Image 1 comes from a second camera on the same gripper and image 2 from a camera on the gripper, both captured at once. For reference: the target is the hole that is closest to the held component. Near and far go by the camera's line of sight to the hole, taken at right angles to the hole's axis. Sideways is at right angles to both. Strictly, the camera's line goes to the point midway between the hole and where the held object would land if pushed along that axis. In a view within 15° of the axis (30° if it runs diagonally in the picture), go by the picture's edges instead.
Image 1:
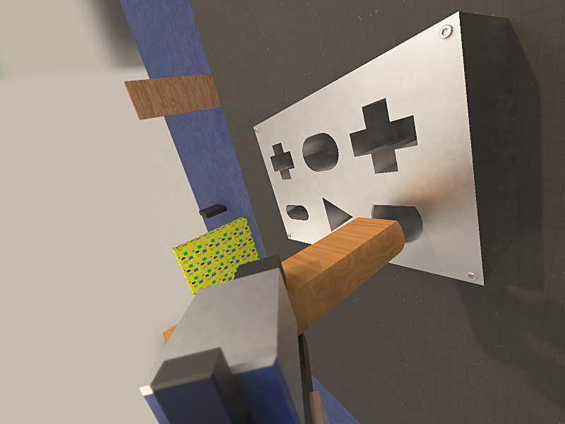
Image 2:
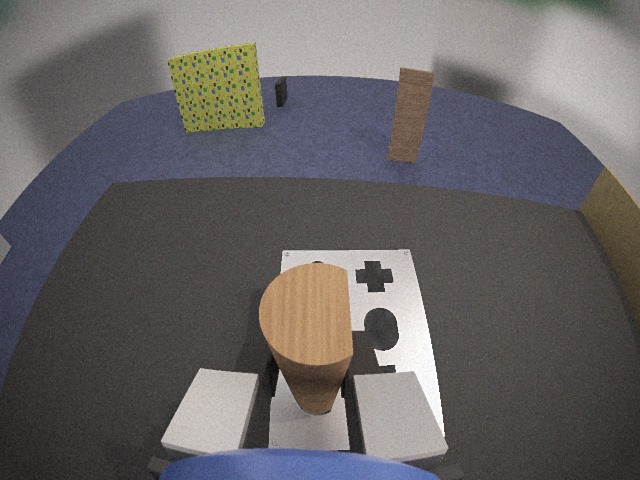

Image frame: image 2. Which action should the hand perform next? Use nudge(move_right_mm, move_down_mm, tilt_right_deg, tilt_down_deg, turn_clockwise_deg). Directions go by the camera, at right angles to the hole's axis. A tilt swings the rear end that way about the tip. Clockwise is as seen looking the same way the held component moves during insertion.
nudge(0.0, -0.5, -1, 1, 0)
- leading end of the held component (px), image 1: [378, 232]
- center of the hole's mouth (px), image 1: [395, 220]
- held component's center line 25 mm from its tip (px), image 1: [355, 248]
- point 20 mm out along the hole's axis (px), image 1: [380, 231]
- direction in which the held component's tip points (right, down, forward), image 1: [0.79, -0.36, 0.49]
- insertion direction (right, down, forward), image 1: [0.78, -0.38, 0.50]
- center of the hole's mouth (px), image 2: [317, 394]
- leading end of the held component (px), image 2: [317, 390]
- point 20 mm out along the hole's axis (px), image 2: [317, 390]
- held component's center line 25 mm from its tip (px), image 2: [317, 384]
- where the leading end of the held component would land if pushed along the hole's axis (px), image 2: [317, 394]
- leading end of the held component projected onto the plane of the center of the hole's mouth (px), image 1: [395, 220]
